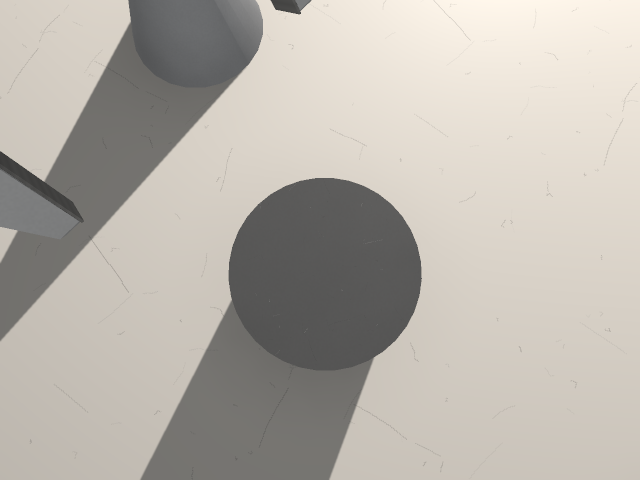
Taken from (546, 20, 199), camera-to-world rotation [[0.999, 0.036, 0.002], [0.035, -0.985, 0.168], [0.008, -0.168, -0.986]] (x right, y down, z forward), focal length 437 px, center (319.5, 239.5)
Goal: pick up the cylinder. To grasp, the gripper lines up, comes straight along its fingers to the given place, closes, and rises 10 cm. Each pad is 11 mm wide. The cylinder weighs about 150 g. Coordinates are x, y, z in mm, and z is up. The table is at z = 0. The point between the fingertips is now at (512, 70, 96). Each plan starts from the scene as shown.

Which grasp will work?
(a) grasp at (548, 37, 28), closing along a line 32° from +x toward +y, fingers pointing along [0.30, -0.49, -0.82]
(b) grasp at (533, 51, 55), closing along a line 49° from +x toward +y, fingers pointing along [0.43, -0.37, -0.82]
(a)

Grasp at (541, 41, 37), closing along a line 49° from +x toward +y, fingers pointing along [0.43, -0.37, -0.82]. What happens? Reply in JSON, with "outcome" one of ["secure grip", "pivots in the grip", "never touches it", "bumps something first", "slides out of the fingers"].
{"outcome": "secure grip"}

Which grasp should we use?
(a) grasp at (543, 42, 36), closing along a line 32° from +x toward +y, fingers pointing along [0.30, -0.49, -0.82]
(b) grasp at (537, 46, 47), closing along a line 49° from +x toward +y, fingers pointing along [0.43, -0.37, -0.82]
(a)
